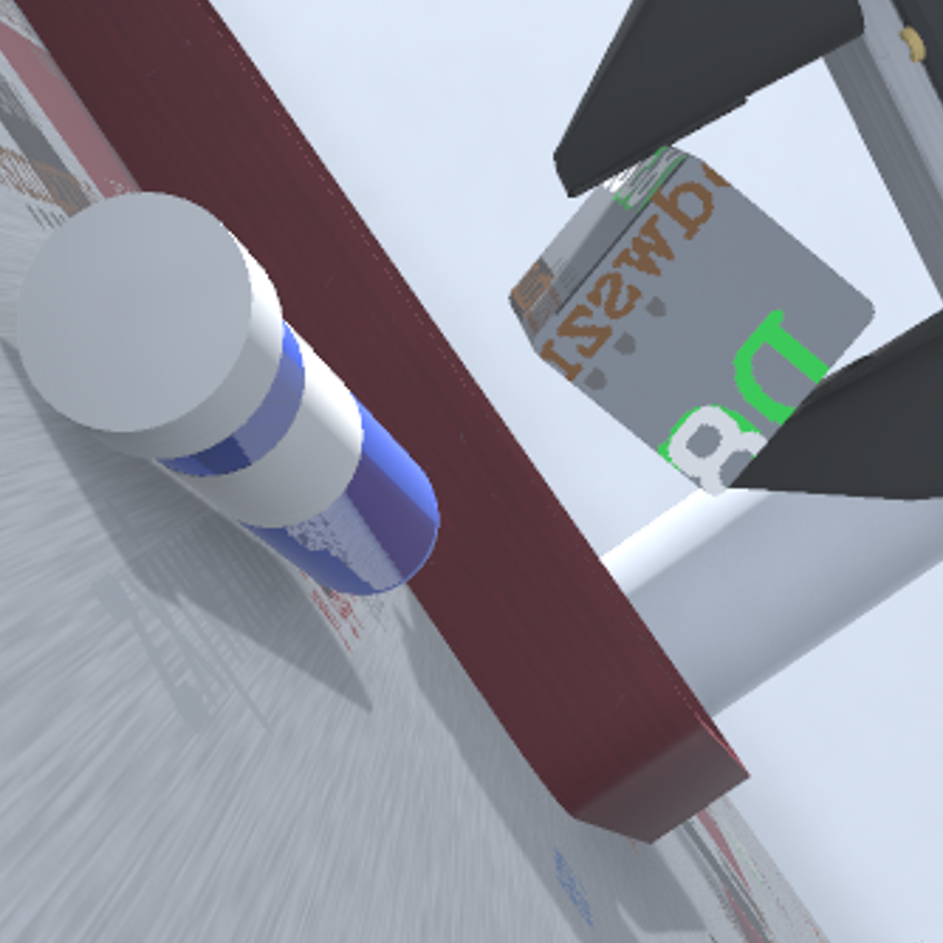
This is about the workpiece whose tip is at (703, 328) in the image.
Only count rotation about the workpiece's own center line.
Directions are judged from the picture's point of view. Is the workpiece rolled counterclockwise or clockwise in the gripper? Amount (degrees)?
23° counterclockwise
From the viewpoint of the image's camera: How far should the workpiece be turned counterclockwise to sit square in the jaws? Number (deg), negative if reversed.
-23
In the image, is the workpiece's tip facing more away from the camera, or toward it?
Toward
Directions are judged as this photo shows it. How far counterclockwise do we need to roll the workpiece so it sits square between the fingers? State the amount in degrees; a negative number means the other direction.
-23
